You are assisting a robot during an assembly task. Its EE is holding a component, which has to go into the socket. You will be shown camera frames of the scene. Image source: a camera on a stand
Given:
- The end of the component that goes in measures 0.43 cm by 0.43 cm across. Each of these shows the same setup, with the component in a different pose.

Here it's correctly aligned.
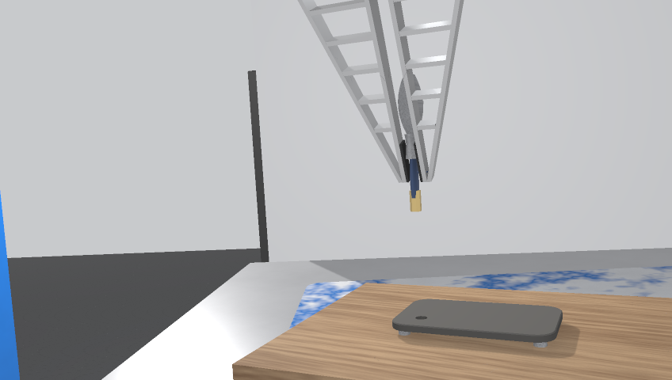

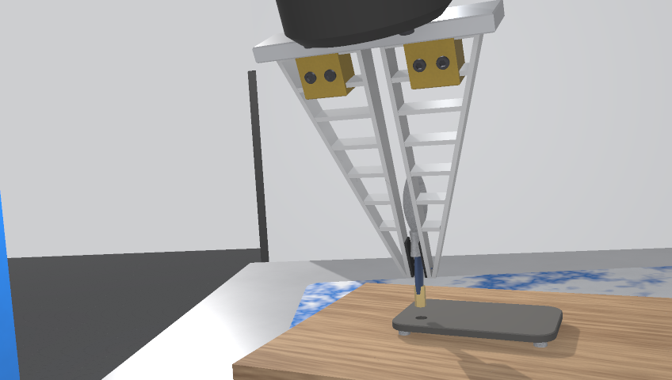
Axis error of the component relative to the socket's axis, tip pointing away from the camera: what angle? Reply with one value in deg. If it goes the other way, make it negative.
0

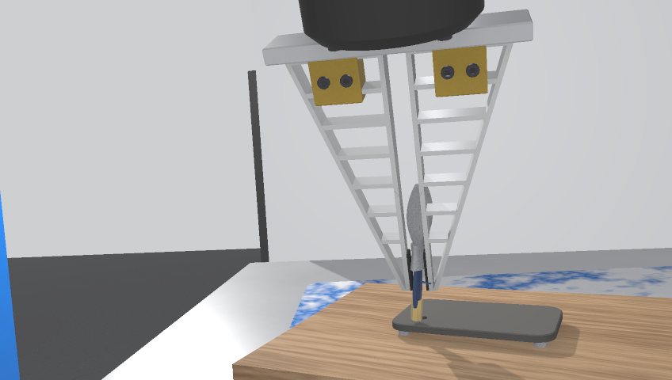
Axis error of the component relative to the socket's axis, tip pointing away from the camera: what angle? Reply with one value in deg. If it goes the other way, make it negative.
3
